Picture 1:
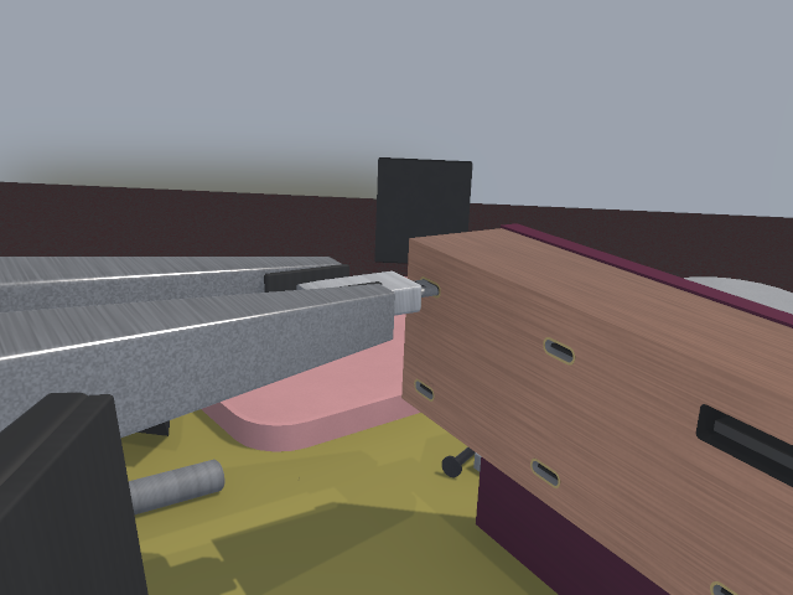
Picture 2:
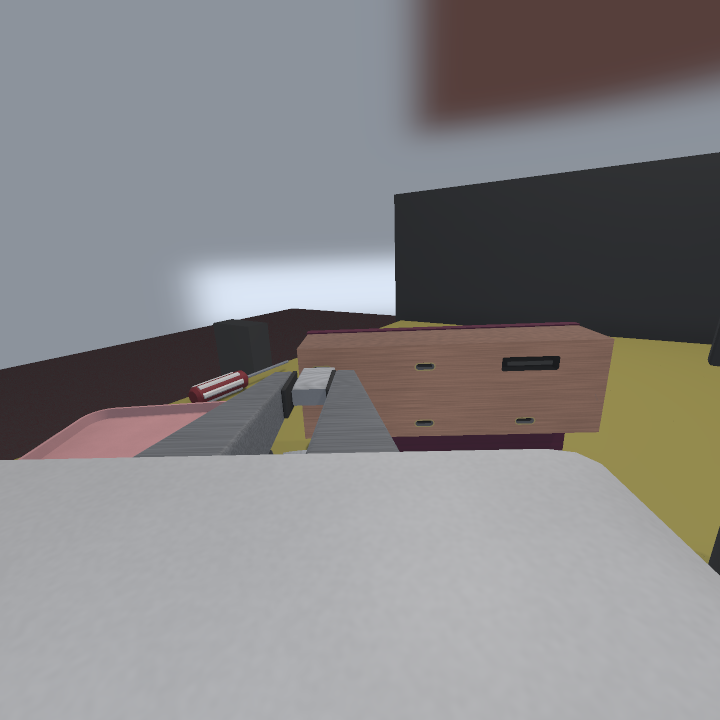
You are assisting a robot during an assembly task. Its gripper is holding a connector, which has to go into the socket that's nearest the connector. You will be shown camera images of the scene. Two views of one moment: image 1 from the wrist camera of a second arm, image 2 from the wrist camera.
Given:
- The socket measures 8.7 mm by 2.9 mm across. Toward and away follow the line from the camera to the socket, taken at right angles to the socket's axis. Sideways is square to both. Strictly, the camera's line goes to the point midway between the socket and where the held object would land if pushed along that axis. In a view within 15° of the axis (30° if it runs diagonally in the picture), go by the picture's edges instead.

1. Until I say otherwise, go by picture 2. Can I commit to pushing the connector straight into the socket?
Yes. It's lined up and straight, so guide it straight in.
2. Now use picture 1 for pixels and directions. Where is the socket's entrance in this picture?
(430,287)
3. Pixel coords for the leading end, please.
(429,287)
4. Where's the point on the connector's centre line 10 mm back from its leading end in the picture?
(396,292)
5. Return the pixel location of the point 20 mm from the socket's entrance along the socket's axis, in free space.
(362,297)
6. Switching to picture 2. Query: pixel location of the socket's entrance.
(321,369)
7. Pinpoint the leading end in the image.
(321,369)
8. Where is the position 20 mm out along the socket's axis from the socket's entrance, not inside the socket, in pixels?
(315,384)
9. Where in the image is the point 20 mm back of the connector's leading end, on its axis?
(315,384)
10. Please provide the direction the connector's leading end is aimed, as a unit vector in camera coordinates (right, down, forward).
[0.03, -0.31, 0.95]
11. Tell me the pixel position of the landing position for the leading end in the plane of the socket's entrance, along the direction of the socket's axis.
(321,369)
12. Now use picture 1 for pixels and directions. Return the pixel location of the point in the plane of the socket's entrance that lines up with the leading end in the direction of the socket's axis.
(430,287)
